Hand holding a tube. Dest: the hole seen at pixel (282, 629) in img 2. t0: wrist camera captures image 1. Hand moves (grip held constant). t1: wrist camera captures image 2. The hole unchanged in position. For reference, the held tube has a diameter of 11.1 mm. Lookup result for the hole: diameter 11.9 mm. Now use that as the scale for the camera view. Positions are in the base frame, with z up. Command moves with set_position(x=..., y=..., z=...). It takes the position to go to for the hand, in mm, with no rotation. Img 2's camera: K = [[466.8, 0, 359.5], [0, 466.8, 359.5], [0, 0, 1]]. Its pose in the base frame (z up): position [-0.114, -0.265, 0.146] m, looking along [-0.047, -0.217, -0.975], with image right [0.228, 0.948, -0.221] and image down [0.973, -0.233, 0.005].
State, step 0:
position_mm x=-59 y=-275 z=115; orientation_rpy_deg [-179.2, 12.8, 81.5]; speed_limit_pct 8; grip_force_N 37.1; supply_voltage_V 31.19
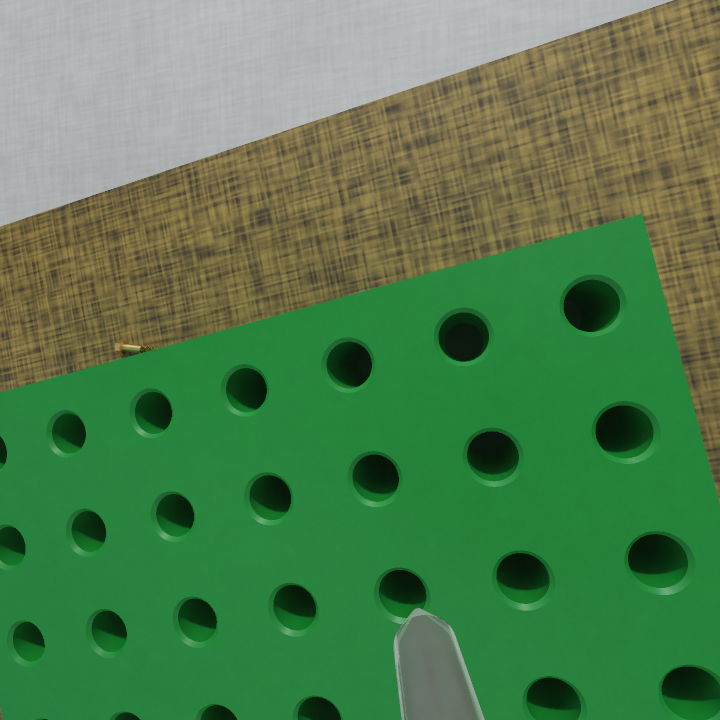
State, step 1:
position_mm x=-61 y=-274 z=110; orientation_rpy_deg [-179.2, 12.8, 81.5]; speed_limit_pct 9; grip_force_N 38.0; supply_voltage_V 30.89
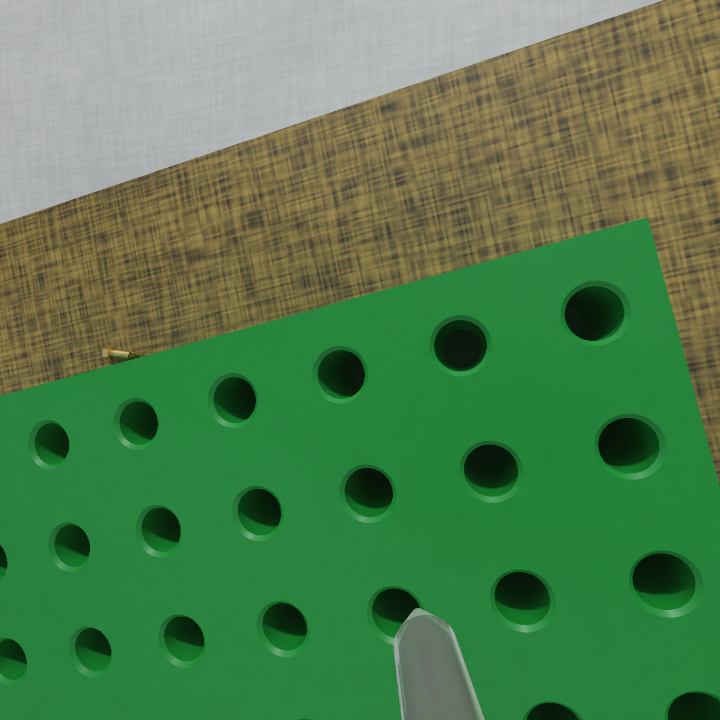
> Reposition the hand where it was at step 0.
set_position(x=-59, y=-275, z=115)
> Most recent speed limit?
9%
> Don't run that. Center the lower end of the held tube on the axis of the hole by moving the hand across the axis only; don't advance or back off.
set_position(x=-53, y=-312, z=110)
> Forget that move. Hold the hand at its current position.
set_position(x=-61, y=-274, z=110)
